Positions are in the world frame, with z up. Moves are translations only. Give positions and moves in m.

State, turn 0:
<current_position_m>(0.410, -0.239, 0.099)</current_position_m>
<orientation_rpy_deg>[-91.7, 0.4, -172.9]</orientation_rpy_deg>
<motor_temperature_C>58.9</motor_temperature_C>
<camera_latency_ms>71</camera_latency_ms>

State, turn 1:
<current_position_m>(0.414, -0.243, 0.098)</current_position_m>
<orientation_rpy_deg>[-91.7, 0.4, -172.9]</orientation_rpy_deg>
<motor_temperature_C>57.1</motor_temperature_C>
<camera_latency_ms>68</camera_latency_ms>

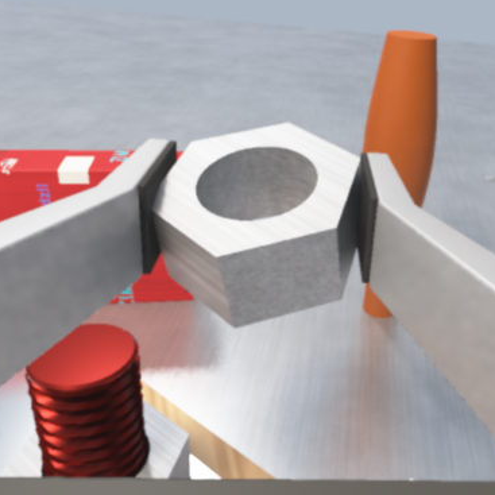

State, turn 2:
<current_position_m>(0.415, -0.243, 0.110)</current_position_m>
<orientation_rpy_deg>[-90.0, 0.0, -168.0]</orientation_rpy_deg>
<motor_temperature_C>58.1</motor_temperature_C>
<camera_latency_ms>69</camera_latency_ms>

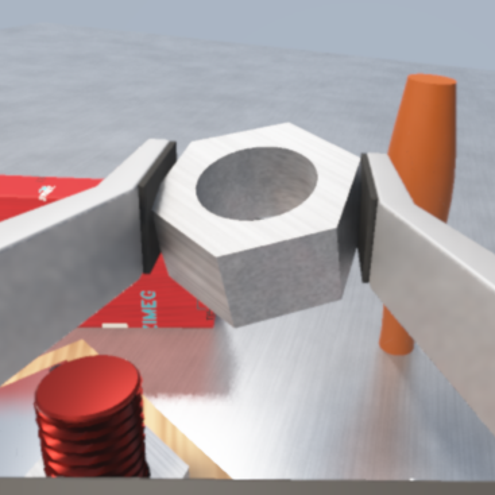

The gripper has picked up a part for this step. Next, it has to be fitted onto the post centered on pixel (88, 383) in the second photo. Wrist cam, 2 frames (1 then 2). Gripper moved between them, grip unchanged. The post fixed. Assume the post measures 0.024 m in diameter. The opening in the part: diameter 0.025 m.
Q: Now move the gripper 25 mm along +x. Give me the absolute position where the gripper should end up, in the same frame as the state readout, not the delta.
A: (0.440, -0.243, 0.110)
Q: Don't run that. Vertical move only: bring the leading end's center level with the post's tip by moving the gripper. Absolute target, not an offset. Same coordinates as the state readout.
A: (0.415, -0.243, 0.075)
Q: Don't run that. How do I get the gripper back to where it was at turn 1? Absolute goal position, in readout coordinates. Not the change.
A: (0.414, -0.243, 0.098)
